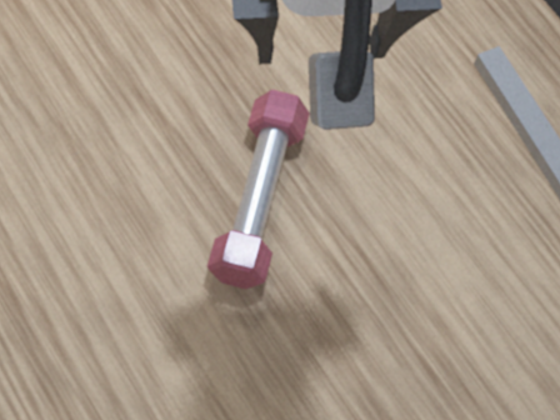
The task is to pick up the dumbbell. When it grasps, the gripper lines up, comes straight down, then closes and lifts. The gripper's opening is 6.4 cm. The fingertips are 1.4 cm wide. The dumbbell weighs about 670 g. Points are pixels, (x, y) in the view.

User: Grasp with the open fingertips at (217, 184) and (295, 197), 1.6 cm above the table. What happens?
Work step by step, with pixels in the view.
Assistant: Way in: clear.
The fingers overlap it by 1.6 cm from their tips.
Width at the pads: 2.4 cm
Once gripped, the pads press on it about 5° from head-on.
Weight: about 670 g
Center of mass: (259, 187), 0.1 cm horizontally from the middle of where it's gripped
The pads can hold that.
Answer: It's held firmly, and lifts cleanly.
